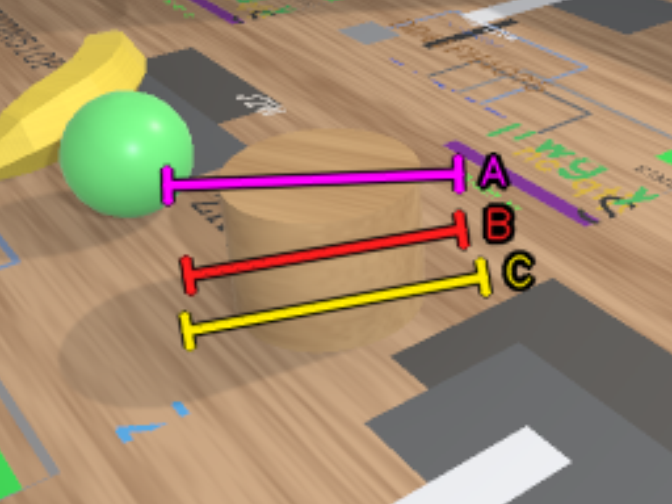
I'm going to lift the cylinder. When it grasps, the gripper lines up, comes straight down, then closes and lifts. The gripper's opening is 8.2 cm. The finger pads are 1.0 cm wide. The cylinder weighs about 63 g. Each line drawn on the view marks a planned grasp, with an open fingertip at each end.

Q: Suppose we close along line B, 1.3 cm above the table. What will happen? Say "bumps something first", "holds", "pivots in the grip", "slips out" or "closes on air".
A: holds
